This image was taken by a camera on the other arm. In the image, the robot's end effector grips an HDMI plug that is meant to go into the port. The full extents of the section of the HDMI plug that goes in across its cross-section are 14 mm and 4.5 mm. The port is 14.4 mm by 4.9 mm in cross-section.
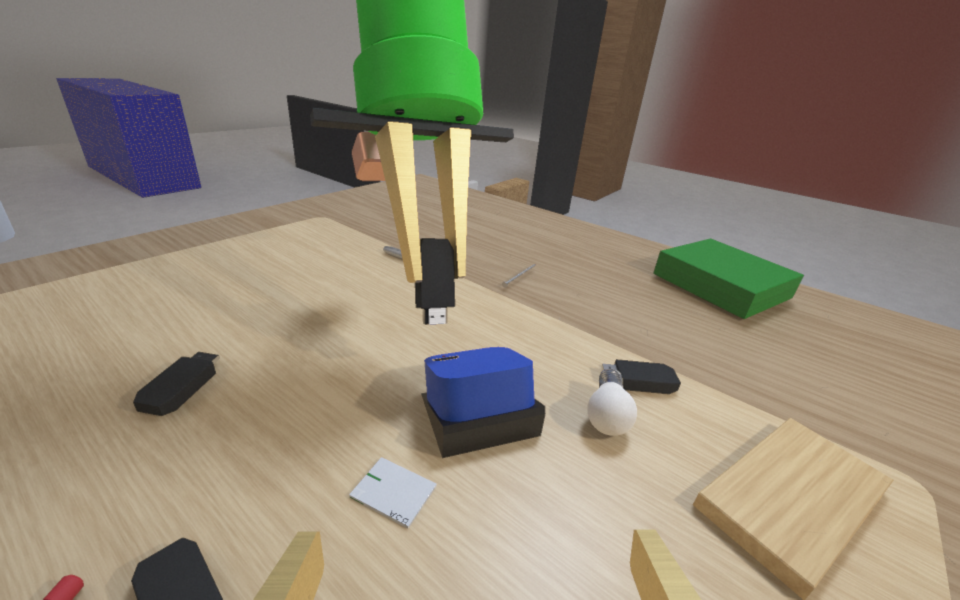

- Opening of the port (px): x=446, y=358
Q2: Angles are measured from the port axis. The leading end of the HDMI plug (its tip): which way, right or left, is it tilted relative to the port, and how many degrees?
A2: Left, 2°
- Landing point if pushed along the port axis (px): x=438, y=361
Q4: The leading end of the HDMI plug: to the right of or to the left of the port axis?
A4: Left
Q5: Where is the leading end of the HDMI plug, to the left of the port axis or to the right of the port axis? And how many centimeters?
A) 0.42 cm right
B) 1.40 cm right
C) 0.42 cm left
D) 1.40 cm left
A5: C
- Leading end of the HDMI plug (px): x=436, y=324
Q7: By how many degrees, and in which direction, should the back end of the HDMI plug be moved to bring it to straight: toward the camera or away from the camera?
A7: 7°, toward the camera
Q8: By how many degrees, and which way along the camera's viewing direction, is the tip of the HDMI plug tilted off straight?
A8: 7° toward the camera
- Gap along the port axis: 2.18 cm
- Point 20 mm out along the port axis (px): x=443, y=324
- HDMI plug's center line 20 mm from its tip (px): x=434, y=288
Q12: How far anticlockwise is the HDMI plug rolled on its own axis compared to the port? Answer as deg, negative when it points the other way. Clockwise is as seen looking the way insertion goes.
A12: 11
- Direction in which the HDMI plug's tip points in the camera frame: [0.03, 1.00, 0.02]
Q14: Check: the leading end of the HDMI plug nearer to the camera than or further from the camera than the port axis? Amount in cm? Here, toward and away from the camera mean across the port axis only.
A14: Nearer, 0.53 cm
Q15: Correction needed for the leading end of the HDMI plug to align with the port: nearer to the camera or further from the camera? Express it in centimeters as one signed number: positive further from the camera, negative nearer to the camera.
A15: 0.53
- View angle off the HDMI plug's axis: 86°
